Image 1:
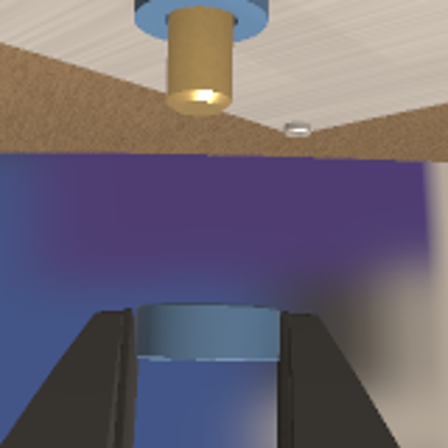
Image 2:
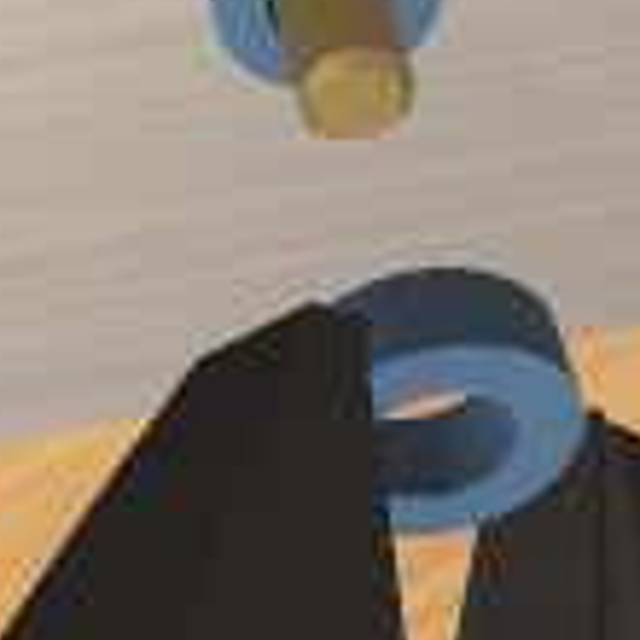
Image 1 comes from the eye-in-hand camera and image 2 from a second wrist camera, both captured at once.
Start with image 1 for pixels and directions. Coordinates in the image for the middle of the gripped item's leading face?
(207, 308)
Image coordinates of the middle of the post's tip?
(198, 108)
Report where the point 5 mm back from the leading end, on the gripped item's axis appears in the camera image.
(206, 351)
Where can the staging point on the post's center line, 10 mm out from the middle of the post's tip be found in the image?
(197, 189)
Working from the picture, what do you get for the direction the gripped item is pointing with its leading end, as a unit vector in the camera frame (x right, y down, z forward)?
[0.02, -0.99, 0.14]
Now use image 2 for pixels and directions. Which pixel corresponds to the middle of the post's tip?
(359, 104)
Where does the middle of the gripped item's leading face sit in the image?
(416, 367)
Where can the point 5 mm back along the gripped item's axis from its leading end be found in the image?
(434, 435)
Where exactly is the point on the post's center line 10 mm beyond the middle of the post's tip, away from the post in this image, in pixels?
(388, 208)
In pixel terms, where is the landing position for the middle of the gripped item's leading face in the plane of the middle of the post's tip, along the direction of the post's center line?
(342, 94)
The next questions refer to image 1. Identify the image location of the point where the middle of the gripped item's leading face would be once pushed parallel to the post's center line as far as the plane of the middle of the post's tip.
(211, 108)
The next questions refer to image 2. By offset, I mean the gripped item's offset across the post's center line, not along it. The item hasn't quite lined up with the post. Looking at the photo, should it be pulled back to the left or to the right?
It should be pulled back to the right.
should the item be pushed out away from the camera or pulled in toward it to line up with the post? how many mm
pushed out away from the camera, 1.2 mm
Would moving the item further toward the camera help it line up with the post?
No
